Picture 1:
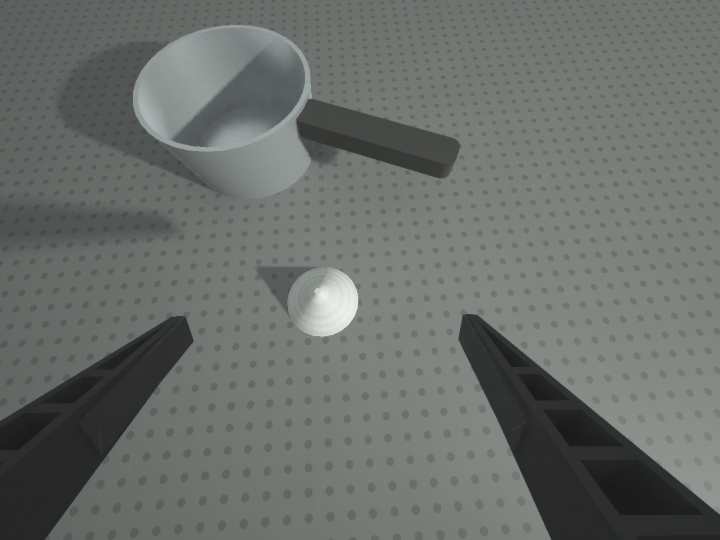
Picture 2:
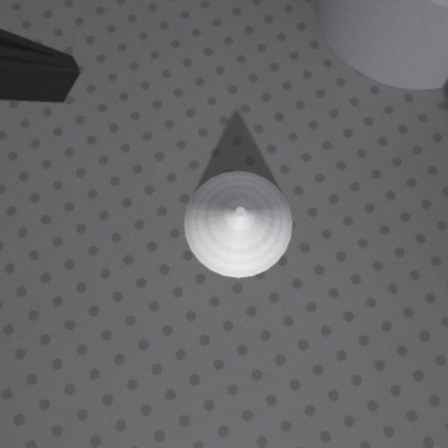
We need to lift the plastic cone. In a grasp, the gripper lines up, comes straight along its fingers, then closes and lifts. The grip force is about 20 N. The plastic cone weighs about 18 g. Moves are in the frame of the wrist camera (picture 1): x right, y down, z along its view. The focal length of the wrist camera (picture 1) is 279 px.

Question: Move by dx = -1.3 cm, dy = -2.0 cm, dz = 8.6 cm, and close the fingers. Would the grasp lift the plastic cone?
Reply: No

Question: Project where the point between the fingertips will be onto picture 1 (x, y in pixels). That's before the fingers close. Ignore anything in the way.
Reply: [321, 273]

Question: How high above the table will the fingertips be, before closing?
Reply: 2.0 cm

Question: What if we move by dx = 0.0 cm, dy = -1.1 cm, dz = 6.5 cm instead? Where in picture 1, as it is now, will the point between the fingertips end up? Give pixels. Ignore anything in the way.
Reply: [338, 287]

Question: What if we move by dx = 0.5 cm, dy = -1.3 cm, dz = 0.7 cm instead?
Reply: [339, 292]

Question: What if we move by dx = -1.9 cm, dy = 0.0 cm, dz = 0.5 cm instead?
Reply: [280, 325]

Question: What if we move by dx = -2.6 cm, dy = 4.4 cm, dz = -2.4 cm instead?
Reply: [226, 494]
